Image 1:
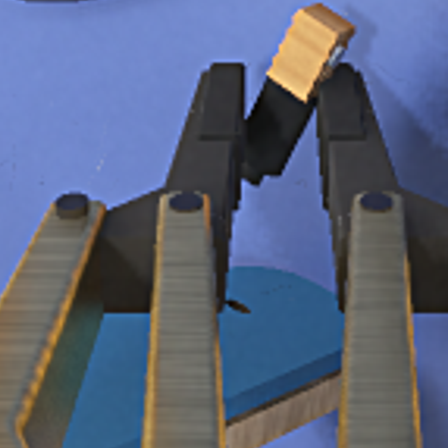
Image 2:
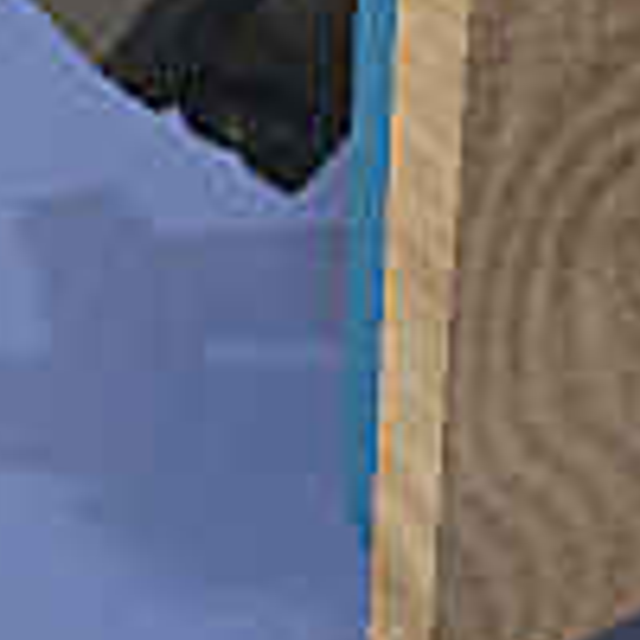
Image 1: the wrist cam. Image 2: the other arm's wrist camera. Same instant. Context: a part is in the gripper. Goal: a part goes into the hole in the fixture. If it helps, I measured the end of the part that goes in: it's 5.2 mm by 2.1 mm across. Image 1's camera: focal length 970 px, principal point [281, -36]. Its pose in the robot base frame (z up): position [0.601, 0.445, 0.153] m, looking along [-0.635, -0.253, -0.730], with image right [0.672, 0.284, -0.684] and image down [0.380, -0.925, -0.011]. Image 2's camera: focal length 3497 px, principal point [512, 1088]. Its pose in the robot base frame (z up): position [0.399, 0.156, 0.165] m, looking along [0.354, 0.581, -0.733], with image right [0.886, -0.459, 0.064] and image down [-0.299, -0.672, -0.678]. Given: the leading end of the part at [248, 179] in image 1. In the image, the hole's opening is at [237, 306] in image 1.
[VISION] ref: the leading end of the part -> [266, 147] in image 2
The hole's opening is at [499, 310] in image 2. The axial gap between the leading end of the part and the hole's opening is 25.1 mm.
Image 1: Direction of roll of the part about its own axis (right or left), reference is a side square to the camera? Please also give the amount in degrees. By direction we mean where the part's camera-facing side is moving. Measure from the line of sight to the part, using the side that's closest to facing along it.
Hard to tell from this view: somewhere between 32° left and 21° right. A closer look or another angle would help.
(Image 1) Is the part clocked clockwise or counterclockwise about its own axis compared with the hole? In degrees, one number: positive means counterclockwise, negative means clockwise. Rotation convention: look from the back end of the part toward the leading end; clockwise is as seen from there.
16
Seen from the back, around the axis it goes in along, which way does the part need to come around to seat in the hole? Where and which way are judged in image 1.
Clockwise
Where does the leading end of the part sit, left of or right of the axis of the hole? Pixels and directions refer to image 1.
left
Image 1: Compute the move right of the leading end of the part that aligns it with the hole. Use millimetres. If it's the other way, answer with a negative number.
1.5
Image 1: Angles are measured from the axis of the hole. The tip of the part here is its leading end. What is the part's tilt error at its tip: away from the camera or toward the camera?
The tip is off by 14° away from the camera.
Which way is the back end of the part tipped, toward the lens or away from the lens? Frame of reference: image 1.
Toward the lens
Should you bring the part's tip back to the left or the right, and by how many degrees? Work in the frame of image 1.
The right, 16°
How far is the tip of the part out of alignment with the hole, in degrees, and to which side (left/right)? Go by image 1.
16 degrees, left
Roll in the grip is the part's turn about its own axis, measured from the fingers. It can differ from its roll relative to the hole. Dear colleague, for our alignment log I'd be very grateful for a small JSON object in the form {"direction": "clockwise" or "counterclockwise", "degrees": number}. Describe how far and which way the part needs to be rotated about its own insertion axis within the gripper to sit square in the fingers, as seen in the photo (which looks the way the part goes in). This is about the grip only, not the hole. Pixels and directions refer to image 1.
{"direction": "counterclockwise", "degrees": 32}
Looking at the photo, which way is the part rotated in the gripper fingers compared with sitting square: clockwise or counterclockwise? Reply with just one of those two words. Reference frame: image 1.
clockwise
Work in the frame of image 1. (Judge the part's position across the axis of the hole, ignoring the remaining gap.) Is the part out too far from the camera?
Yes
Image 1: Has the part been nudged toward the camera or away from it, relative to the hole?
Away from it
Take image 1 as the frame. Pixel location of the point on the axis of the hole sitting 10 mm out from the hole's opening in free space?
[244, 257]
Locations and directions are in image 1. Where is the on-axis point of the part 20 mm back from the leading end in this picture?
[290, 94]
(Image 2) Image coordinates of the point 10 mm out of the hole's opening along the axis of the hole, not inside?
[410, 242]
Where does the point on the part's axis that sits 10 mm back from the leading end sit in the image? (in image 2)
[231, 76]
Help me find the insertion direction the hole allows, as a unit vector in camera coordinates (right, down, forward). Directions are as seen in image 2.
[0.63, 0.60, -0.50]
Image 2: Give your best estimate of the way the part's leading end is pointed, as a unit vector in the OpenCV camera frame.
[0.31, 0.71, -0.64]
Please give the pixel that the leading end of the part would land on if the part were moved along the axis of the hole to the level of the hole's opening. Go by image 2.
[481, 313]
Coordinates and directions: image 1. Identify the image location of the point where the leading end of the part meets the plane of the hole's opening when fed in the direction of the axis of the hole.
[230, 303]
